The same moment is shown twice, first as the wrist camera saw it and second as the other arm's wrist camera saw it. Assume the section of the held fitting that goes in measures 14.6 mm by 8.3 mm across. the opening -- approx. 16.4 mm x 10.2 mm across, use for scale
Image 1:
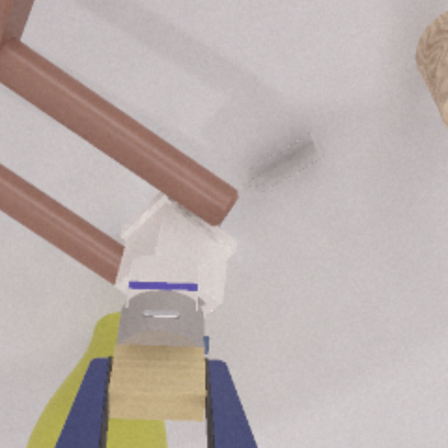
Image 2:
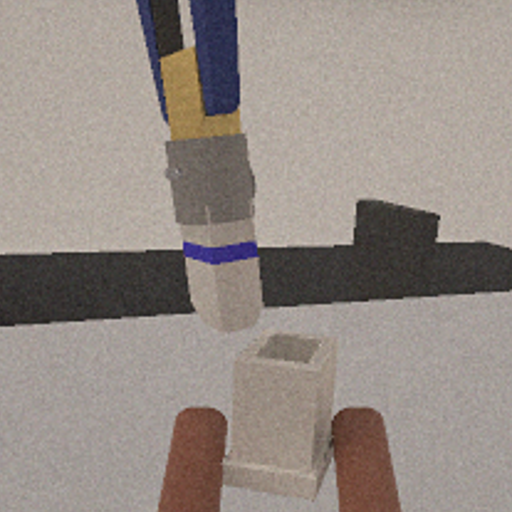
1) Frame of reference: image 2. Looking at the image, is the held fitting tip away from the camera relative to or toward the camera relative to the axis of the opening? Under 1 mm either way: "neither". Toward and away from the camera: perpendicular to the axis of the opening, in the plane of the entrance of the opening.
toward
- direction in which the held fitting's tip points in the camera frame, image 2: [0.10, 0.95, 0.30]

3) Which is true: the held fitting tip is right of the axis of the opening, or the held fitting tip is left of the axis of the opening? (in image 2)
left
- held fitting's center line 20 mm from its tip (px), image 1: [162, 318]
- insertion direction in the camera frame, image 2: [-0.06, 0.95, 0.32]
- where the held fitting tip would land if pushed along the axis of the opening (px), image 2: [227, 353]

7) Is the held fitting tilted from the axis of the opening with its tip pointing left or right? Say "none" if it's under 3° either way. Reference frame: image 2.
right

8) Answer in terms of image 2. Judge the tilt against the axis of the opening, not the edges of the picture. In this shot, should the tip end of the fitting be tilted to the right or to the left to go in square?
It should be tilted to the left.
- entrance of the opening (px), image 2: [289, 347]

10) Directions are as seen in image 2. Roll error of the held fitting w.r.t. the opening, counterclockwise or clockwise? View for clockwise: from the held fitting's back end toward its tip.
counterclockwise

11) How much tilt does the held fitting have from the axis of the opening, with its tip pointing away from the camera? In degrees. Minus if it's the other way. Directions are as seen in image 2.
-1
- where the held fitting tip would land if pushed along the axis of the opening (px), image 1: [167, 252]
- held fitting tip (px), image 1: [164, 267]
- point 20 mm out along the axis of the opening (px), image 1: [157, 353]
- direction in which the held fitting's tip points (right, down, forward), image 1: [0.04, -0.65, 0.76]
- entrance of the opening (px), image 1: [168, 295]
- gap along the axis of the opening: 5.6 mm
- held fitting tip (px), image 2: [228, 324]

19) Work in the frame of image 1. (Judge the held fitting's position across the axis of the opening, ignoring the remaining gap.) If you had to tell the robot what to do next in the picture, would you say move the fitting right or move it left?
I'd say move it right.

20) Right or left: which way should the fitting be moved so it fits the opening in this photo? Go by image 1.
right
